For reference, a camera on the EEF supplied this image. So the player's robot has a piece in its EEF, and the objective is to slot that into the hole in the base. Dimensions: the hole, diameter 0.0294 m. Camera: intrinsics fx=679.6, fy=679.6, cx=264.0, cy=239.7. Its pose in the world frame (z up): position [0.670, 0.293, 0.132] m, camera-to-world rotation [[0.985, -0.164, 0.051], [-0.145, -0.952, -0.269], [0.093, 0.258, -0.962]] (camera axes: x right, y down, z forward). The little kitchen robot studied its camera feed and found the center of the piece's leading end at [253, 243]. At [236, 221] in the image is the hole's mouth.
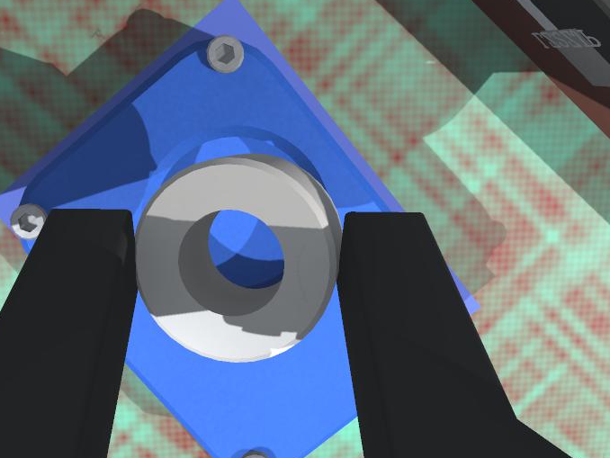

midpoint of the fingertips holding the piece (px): [238, 249]
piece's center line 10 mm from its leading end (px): [238, 256]
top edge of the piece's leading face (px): [253, 153]
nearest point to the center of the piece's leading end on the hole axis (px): [235, 247]
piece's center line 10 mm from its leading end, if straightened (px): [254, 258]
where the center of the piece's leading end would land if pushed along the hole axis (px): [251, 218]
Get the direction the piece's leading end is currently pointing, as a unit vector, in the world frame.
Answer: [0.25, -0.13, -0.96]
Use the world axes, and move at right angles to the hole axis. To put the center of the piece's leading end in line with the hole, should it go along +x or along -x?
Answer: -x
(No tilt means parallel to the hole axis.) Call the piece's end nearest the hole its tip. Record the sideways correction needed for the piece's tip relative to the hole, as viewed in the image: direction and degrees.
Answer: Left, 12°
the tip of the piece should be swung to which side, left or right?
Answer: left
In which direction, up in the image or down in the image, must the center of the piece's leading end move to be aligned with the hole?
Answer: down
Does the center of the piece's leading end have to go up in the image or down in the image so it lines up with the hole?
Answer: down
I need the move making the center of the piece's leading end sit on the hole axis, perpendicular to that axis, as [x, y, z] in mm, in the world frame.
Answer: [-2.6, -0.2, -0.1]
